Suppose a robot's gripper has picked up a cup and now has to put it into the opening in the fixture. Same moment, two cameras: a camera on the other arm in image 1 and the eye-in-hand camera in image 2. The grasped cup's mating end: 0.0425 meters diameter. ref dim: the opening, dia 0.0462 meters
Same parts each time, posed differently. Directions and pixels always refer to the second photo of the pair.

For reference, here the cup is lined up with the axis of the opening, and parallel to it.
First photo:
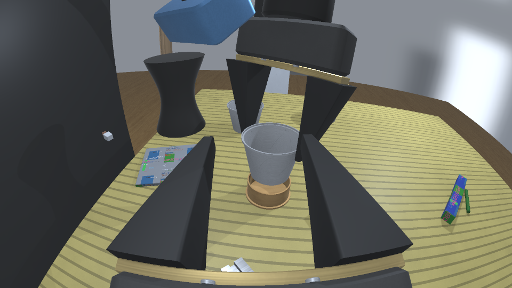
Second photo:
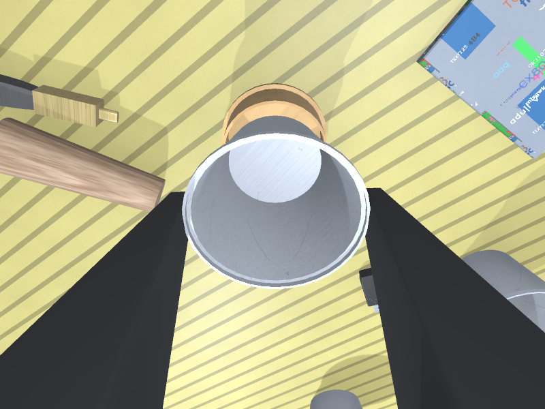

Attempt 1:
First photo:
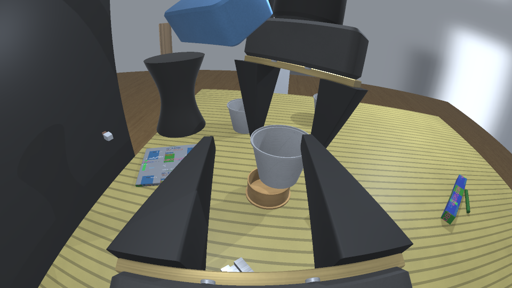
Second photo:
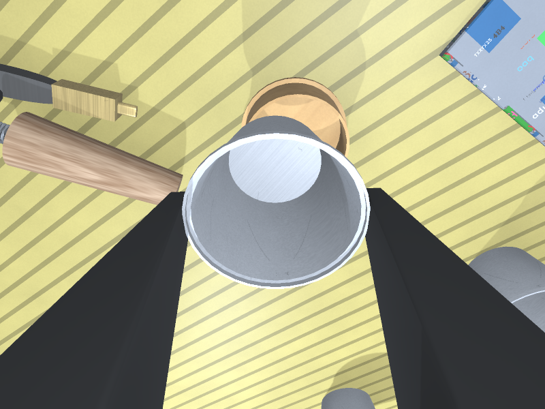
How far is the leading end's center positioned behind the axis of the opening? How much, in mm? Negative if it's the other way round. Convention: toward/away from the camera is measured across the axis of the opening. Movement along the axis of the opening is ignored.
2
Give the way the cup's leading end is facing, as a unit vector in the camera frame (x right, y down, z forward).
[0.00, -0.54, 0.84]
